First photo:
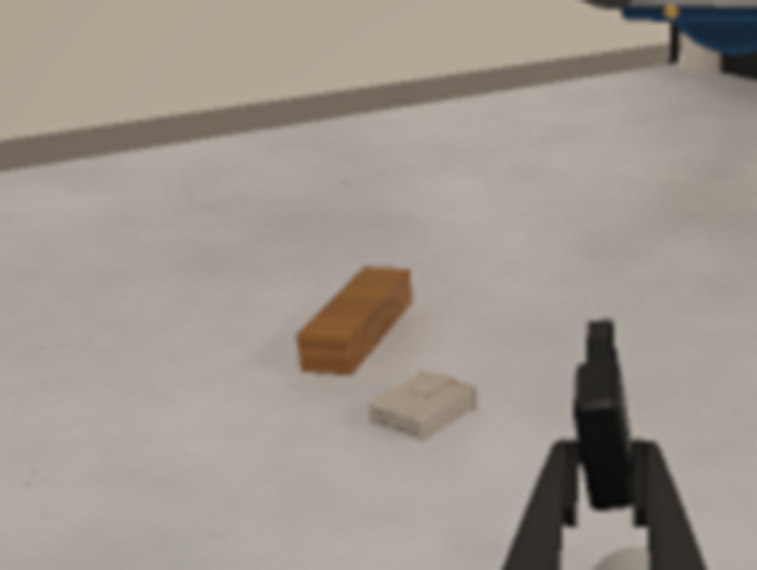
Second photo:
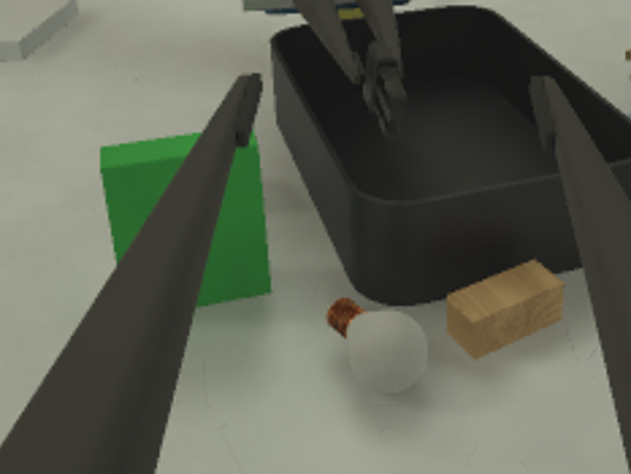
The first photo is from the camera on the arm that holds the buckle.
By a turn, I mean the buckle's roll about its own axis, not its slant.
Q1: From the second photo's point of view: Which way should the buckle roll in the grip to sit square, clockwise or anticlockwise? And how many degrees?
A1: Anticlockwise, 9°
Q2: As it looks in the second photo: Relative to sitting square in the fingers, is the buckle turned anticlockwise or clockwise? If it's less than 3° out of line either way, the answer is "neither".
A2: Clockwise
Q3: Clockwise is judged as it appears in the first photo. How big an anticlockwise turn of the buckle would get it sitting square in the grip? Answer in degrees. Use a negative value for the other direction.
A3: -9
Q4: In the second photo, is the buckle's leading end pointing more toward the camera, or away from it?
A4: Toward
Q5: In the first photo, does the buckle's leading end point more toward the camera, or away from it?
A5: Away
